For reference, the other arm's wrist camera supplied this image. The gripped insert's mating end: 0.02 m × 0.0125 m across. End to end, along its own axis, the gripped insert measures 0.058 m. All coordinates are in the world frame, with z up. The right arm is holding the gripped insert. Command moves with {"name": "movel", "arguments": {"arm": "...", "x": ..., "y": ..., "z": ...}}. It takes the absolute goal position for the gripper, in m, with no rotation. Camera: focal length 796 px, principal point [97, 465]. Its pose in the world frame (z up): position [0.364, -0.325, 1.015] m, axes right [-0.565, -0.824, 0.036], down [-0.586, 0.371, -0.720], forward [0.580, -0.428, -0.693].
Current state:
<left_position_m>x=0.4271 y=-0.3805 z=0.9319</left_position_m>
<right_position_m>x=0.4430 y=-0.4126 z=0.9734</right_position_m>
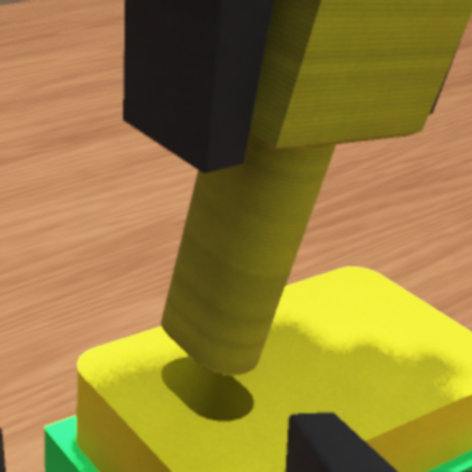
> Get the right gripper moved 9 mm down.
{"name": "movel", "arguments": {"arm": "right", "x": 0.4430, "y": -0.4126, "z": 0.9644}}
